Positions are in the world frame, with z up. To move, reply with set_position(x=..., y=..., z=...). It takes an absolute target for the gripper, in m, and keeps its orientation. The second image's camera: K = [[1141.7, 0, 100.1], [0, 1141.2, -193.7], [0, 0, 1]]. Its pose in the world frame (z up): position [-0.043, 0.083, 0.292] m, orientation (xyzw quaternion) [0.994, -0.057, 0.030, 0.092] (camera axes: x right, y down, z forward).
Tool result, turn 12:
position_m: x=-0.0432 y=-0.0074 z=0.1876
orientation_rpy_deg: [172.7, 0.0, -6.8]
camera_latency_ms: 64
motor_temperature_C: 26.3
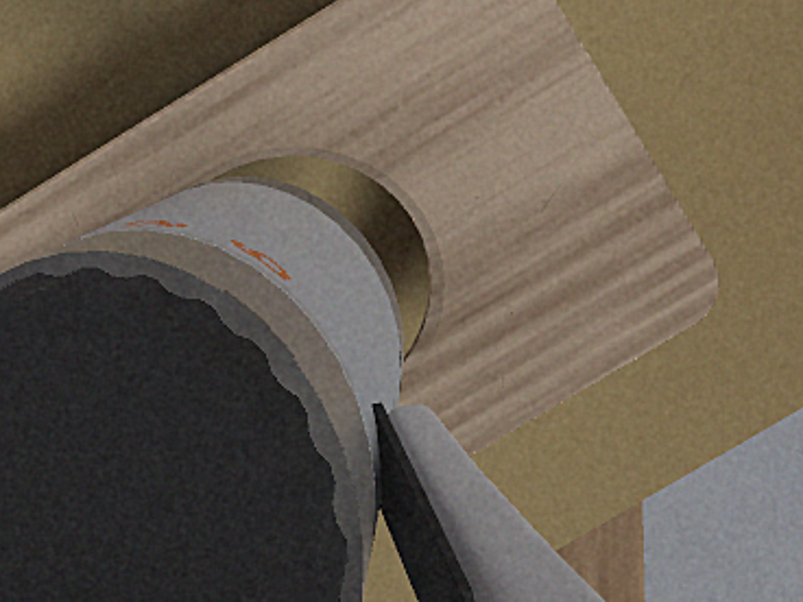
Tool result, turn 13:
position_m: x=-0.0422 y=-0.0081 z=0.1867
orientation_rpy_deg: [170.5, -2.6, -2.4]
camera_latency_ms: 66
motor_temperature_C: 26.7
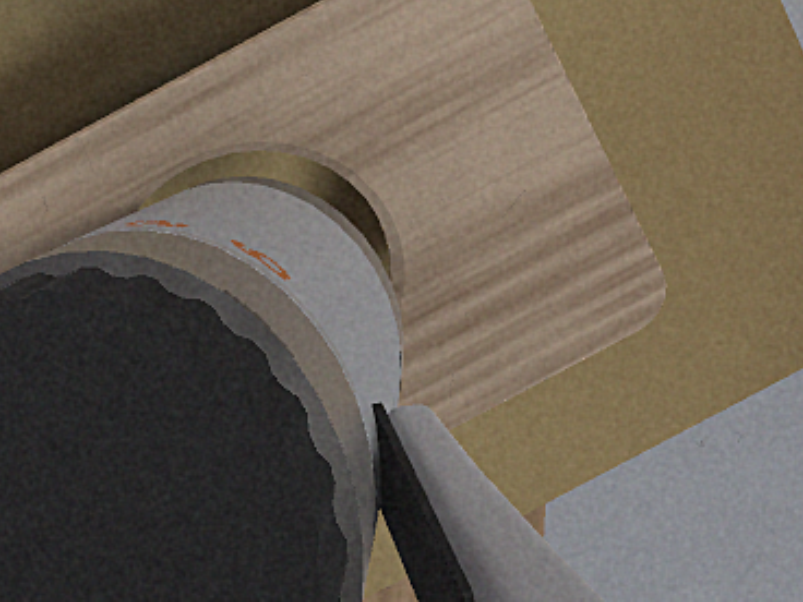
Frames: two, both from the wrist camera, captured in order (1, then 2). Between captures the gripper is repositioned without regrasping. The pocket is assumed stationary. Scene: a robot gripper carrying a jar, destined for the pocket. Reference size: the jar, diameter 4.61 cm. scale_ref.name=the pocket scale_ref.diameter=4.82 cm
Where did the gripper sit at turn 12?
x=-0.0432 y=-0.0074 z=0.1876
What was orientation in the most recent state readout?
[170.5, -2.6, -2.4]
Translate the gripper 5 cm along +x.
set_position(x=0.0078, y=-0.0081, z=0.1867)
